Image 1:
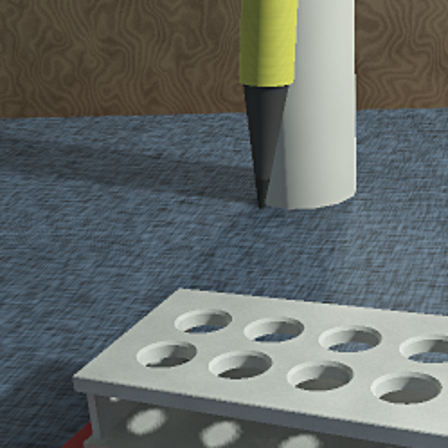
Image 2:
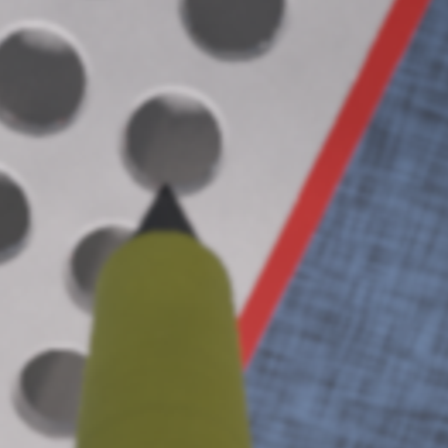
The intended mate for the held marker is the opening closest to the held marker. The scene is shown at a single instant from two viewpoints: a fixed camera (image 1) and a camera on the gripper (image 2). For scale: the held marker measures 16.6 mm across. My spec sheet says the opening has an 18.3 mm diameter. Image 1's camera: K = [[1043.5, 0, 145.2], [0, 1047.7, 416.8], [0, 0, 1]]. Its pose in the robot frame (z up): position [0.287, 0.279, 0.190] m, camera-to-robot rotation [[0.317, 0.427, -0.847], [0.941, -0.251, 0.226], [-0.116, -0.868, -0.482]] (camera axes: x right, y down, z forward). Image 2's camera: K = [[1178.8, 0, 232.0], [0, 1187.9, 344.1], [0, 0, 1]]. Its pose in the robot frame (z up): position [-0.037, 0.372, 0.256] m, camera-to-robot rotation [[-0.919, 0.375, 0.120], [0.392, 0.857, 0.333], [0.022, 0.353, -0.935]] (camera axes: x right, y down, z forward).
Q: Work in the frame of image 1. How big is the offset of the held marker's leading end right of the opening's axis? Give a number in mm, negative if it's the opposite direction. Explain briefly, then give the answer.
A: Leading end at (261, 208), opening at (274, 329)
Gap along the axis ≈ 43.1 mm
Pushed straight in, it lands at (269, 329)
Its miss has a component of 4.9 px left
Scale that way ≈ 2.94 px/mm
Offset = 4.9 / 2.94 = 1.7 mm
Final answer: -1.7
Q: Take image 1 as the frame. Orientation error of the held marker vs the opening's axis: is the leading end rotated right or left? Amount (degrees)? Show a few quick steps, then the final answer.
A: Leading end at (261, 208)
50 mm back along its center line: (267, 45)
If it were straight, that would be at (250, 46)
The difference has a component of 16.9 px right
At about 3.36 px/mm, that's 16.9 / 3.36 = 5.0 mm
Its rear end leans asin(5.0 / 50) = 6° that way, so its leading end points left
Final answer: left, 6°
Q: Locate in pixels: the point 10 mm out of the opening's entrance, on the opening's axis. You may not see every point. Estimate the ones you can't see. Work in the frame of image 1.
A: (272, 302)
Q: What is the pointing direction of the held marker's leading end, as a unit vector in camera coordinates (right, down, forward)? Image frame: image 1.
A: [0.01, 0.88, 0.47]
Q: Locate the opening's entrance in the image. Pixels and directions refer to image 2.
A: (173, 143)
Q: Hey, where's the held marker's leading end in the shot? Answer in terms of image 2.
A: (165, 188)
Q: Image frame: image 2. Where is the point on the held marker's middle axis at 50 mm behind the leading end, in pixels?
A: (164, 335)
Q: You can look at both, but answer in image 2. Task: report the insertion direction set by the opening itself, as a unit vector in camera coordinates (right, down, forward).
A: [-0.02, -0.35, 0.94]
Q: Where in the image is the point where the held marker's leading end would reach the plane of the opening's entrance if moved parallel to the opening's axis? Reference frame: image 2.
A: (172, 134)
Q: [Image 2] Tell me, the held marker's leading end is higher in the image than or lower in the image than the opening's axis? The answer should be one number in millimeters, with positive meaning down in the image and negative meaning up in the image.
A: -1.7
